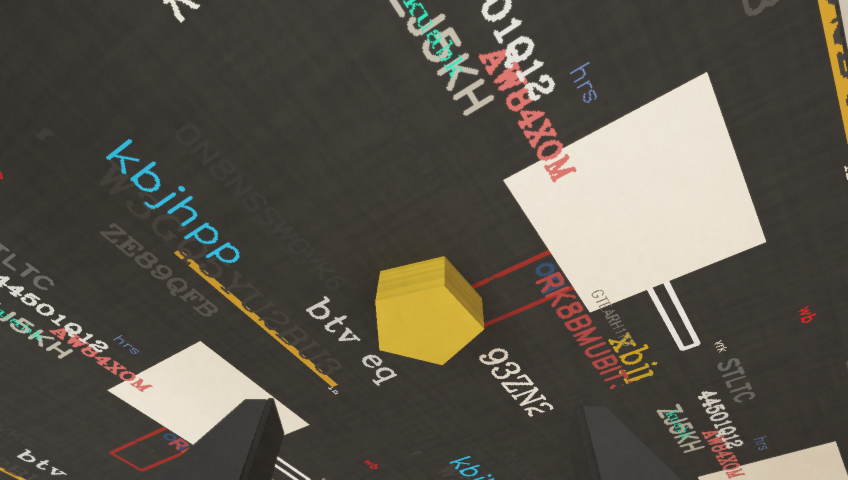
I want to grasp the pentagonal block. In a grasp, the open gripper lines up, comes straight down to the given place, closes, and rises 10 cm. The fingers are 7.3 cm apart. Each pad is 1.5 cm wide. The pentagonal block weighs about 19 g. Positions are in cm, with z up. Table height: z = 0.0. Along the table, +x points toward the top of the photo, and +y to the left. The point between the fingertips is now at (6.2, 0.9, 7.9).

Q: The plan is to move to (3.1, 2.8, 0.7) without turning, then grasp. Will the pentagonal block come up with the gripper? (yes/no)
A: no
